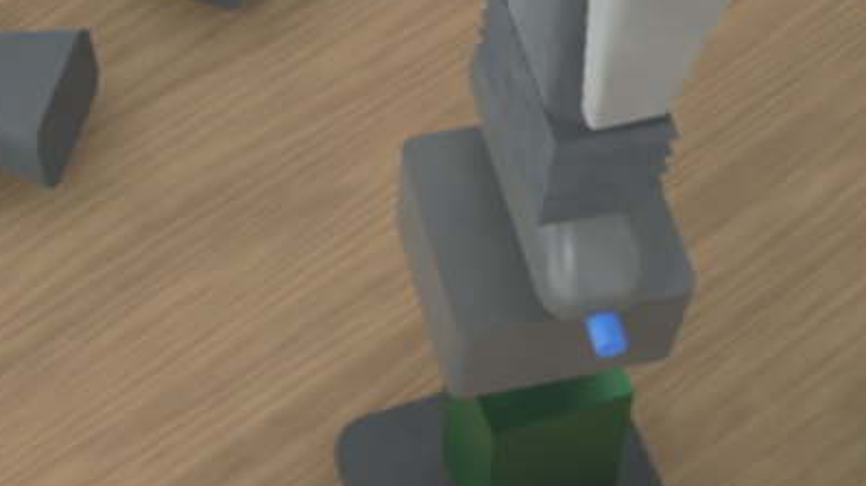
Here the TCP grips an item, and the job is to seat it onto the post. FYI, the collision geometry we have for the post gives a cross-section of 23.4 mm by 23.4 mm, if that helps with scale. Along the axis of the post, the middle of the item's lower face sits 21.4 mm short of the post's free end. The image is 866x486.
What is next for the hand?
Swing the item's upper end 4° to the left, pivoting on its bottom. Twist it 5° anticlockwise, as seen from its upper end. Move the item 1.9 mm to the right and 1.1 mm away from the viewer. Then slide it straight on.
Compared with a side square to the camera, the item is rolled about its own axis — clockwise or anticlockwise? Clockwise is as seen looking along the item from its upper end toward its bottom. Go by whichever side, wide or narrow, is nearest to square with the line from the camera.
anticlockwise
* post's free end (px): (537, 352)
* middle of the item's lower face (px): (530, 283)
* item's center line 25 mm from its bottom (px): (552, 180)
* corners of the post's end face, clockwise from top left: (442, 314), (579, 273), (634, 391), (492, 435)
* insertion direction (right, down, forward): [0.08, 0.46, 0.89]
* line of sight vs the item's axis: 34°
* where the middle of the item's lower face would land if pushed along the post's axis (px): (524, 357)
